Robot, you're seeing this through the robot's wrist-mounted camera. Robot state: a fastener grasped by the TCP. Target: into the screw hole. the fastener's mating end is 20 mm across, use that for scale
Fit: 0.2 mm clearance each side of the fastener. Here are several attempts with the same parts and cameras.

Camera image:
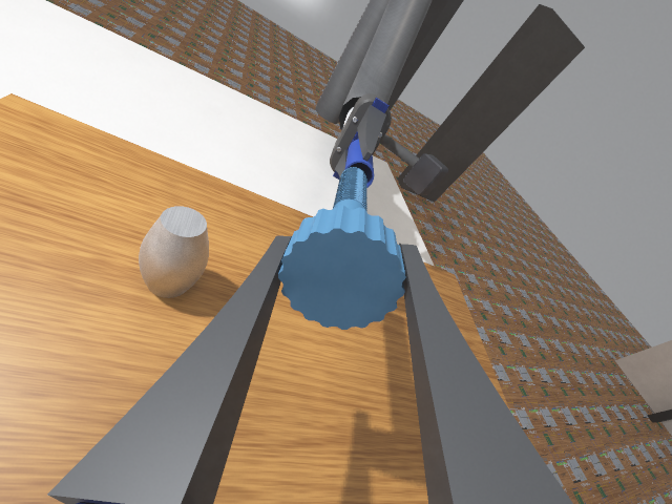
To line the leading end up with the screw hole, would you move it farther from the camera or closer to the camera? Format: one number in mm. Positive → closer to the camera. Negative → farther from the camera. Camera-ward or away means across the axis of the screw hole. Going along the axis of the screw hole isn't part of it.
-0.2
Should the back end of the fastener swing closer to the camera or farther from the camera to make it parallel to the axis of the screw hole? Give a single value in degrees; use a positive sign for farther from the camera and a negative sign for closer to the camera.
1
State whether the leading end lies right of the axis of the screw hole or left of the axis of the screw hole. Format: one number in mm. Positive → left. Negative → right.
3.9
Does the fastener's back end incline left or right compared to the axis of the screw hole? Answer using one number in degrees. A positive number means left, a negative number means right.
0
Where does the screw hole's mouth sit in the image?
(358, 176)

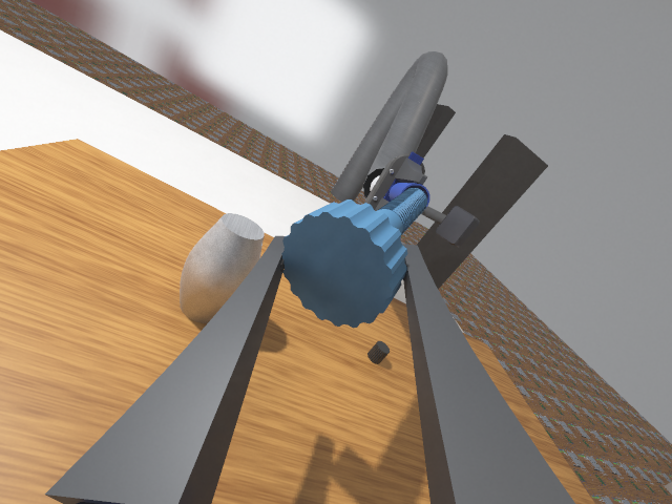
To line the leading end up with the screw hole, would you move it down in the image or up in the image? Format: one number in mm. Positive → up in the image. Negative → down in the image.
0.9
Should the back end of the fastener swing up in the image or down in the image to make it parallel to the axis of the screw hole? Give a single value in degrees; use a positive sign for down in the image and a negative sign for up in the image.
-9
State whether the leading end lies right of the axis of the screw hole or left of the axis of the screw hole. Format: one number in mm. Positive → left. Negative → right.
3.6
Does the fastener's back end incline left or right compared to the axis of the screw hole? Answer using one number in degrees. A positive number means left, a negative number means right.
24
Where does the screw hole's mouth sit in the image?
(414, 198)

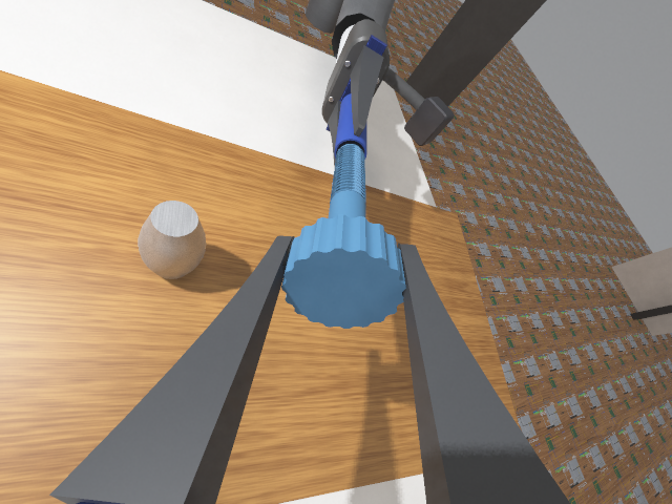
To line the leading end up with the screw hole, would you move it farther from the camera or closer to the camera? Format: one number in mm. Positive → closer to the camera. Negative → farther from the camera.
0.0
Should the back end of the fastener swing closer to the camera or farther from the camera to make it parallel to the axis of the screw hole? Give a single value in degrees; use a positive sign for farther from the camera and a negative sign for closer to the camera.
7
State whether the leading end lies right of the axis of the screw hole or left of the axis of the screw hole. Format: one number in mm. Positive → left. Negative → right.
0.0
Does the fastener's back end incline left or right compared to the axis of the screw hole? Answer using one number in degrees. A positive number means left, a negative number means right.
0
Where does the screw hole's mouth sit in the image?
(350, 153)

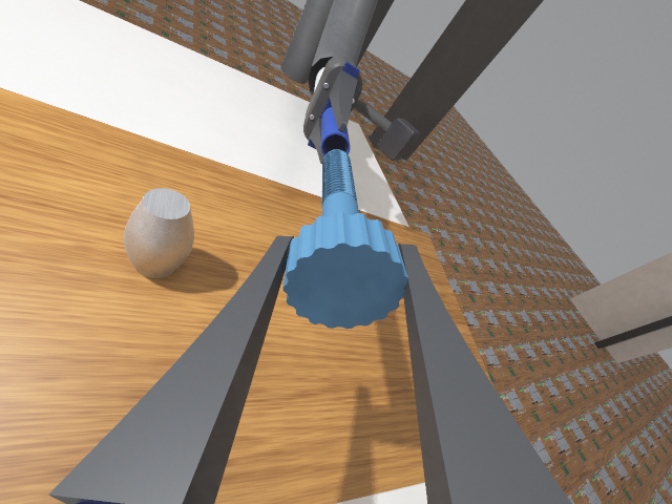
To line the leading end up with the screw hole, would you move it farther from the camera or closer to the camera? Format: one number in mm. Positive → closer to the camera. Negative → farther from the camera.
0.0
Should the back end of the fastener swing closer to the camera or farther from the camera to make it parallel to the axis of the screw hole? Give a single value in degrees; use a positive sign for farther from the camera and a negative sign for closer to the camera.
0
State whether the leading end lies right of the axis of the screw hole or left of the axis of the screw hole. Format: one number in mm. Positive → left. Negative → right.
-0.1
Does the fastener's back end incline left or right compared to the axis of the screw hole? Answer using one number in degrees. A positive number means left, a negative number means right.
0
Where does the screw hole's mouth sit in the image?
(335, 147)

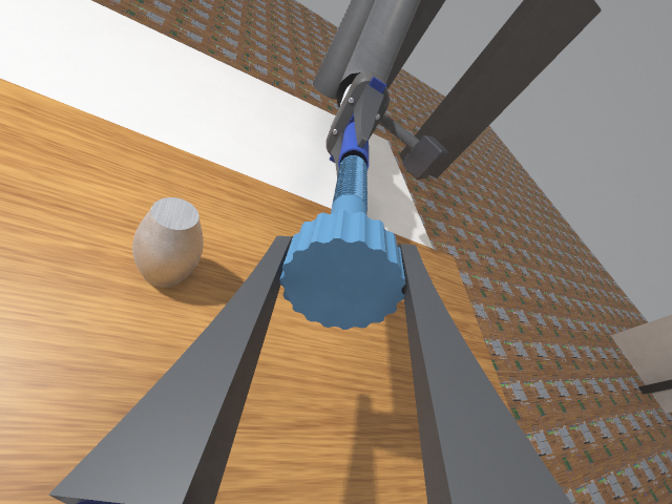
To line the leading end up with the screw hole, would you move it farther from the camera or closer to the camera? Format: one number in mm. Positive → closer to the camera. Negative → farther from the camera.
0.0
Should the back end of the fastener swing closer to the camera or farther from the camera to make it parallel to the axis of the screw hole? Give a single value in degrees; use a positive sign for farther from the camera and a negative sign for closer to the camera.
0
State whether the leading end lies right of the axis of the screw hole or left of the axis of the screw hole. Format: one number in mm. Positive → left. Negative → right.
0.0
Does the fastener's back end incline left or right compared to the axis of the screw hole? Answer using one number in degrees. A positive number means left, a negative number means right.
0
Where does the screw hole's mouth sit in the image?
(353, 164)

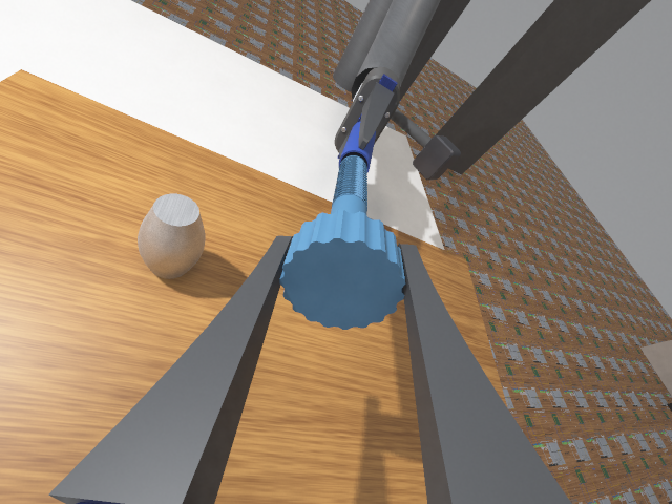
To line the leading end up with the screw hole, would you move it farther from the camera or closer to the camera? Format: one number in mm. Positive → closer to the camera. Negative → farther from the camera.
-0.2
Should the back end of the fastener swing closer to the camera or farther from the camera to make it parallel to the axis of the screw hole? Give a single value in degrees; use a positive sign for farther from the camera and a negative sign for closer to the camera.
3
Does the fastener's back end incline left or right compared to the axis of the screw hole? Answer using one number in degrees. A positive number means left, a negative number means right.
-4
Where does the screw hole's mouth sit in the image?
(354, 165)

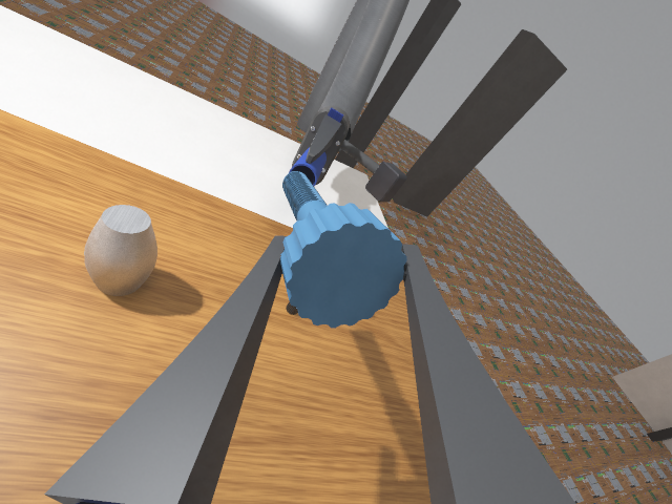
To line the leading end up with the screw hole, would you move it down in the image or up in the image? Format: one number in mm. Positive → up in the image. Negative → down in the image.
-1.8
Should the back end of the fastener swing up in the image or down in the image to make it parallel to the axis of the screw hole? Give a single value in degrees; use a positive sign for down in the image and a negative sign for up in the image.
-1
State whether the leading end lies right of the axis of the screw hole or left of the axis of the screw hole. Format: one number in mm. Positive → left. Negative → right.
0.8
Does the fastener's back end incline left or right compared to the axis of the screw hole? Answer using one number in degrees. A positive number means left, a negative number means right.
-21
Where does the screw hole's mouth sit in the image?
(302, 178)

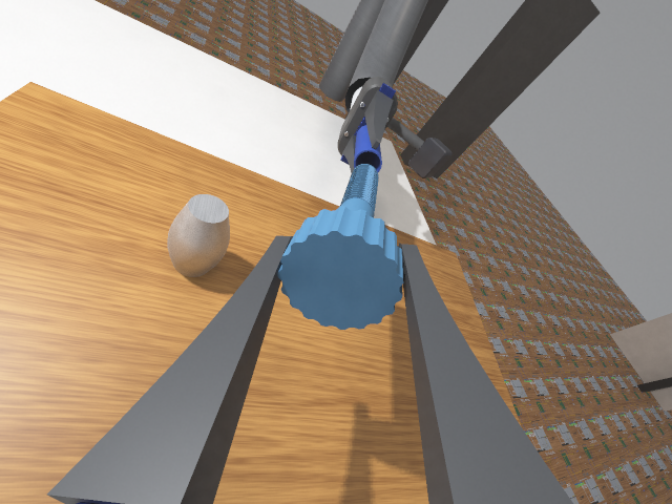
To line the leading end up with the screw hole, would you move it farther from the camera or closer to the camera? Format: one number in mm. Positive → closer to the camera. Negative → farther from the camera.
-2.3
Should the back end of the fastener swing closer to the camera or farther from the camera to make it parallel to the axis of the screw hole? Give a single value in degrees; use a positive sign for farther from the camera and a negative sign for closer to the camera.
4
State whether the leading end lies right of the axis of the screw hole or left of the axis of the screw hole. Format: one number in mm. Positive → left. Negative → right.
2.2
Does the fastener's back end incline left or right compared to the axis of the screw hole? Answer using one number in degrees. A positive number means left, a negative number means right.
4
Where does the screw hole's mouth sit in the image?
(367, 164)
